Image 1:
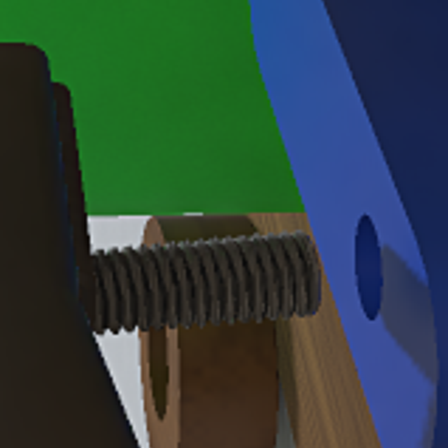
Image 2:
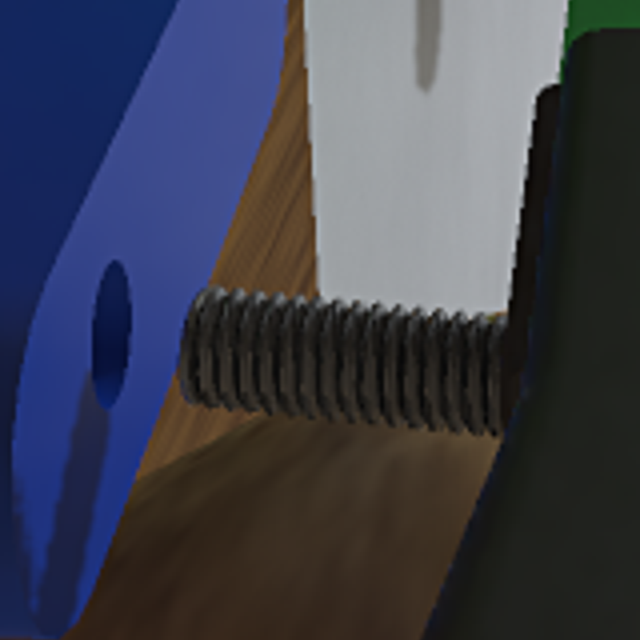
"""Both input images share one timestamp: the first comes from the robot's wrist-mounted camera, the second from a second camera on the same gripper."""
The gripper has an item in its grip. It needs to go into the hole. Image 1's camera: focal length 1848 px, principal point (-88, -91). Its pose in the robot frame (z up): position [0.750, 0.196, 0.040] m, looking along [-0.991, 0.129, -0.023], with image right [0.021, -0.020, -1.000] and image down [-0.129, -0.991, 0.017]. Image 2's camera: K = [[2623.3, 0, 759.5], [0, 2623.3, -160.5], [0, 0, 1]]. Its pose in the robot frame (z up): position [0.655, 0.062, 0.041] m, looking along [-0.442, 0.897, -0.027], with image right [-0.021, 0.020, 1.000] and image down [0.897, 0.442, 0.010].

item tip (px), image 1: (307, 273)
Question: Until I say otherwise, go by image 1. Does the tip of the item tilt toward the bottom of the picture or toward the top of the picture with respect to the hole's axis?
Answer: up
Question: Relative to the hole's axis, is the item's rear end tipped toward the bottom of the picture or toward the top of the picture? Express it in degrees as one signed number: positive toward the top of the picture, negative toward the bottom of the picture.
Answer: -4
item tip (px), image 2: (198, 345)
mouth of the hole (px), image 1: (368, 267)
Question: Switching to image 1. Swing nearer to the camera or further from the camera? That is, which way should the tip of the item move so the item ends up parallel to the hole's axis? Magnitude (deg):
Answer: nearer, 6°
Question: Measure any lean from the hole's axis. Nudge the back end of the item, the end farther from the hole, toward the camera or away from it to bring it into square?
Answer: Away from it
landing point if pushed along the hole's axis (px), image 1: (370, 271)
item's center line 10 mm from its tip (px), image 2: (398, 365)
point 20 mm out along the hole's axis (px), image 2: (521, 340)
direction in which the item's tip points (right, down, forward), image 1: [0.99, -0.06, 0.13]
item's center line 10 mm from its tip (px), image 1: (166, 286)
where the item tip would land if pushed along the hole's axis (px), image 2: (108, 344)
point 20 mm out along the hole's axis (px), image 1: (80, 273)
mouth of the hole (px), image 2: (111, 334)
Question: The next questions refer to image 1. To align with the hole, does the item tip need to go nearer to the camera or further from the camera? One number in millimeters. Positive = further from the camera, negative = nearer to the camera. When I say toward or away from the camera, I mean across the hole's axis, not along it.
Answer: +1
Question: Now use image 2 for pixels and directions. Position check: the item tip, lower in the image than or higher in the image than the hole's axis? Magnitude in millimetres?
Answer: 0 mm
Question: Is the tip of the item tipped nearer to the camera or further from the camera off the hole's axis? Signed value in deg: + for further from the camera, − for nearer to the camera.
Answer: +5
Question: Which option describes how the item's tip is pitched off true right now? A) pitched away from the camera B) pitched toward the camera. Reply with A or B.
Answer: A
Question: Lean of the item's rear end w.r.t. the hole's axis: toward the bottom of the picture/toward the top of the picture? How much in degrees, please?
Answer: down, 5°
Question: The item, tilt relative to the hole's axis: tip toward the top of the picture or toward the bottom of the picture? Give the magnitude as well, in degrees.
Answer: up, 5°
